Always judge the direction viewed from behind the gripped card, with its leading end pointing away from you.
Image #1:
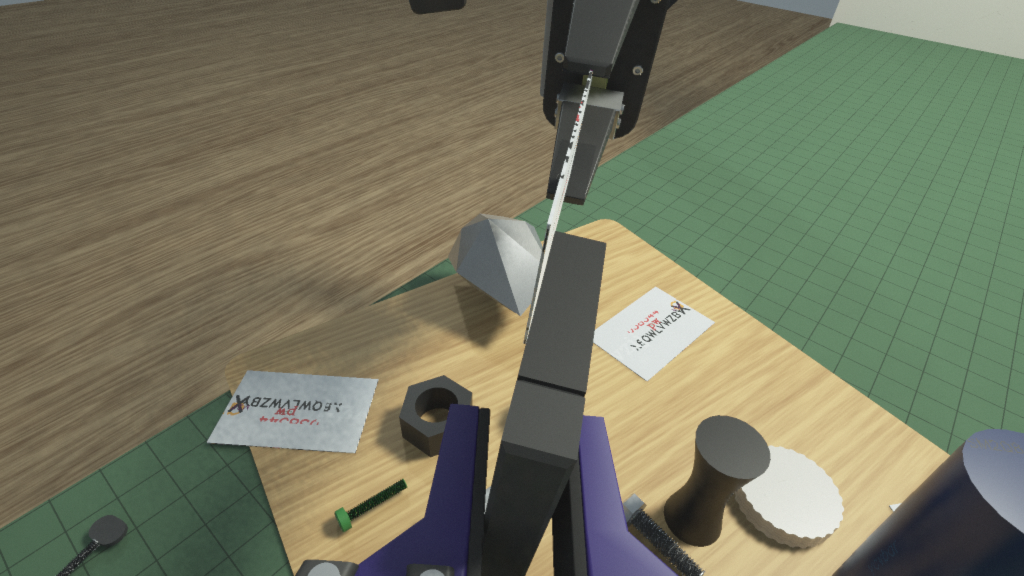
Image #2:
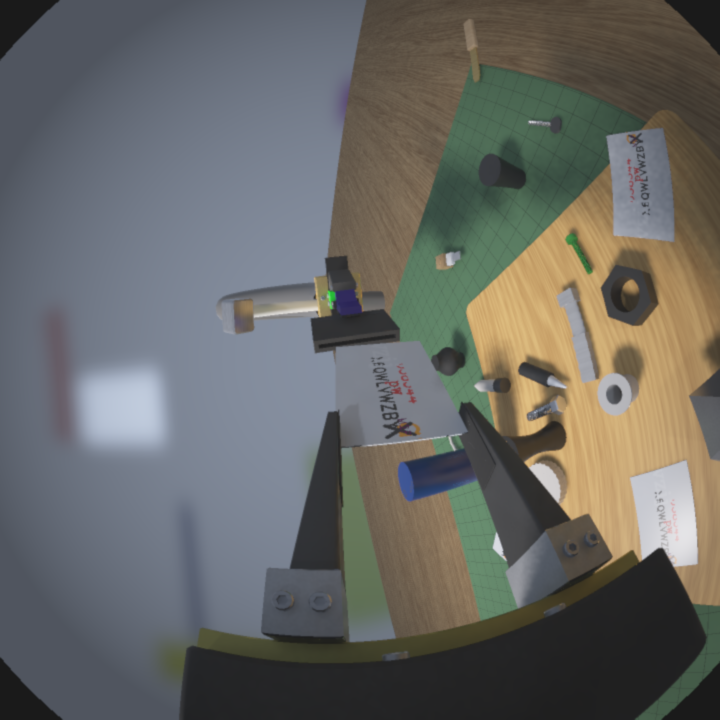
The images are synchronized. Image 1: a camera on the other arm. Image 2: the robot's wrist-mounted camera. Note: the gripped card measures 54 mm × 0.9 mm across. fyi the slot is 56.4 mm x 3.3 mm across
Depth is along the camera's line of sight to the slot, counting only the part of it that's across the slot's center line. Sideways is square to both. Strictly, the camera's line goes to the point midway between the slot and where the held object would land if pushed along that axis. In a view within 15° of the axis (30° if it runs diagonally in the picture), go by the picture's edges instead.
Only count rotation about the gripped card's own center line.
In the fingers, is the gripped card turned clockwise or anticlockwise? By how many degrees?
Anticlockwise, 3 deg
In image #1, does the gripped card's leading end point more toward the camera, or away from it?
Toward
